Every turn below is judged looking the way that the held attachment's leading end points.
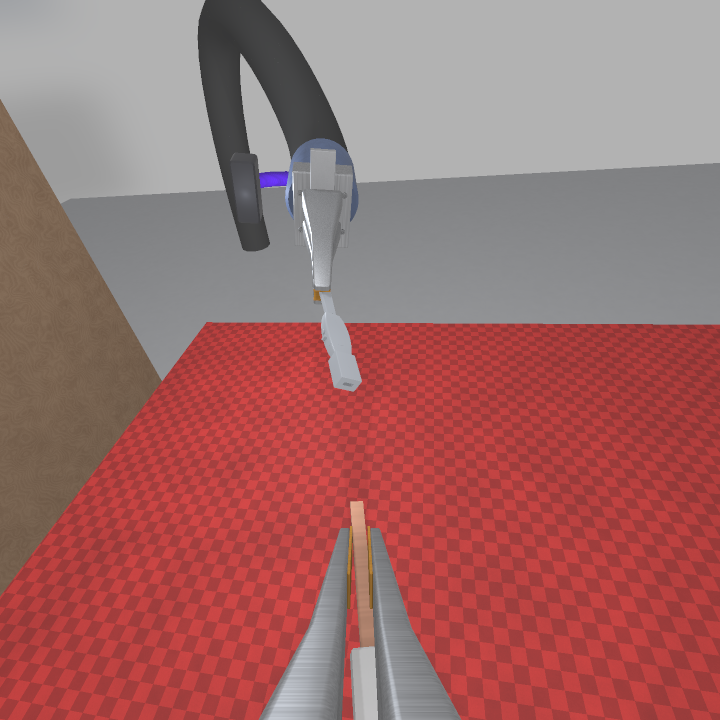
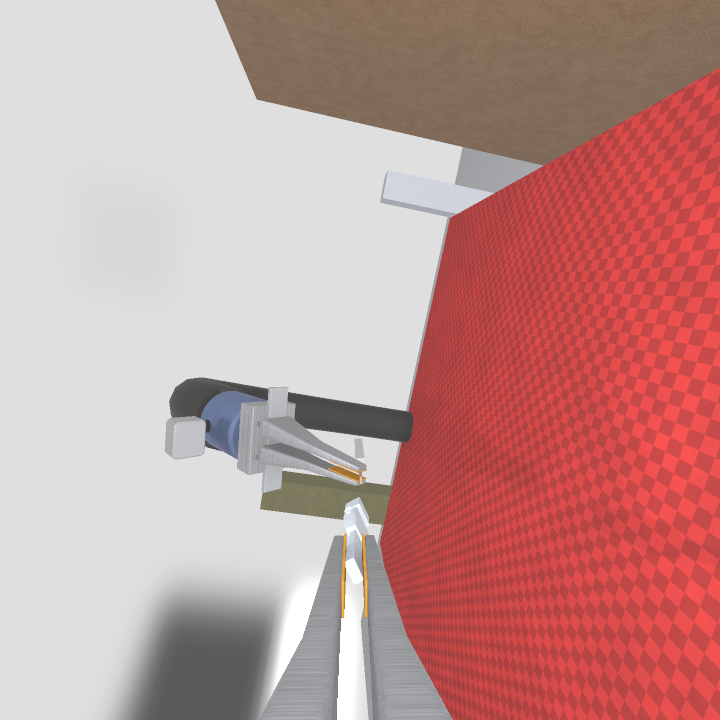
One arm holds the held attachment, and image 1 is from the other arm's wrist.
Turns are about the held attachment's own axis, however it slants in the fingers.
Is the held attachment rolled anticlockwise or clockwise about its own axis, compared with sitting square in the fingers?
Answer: anticlockwise
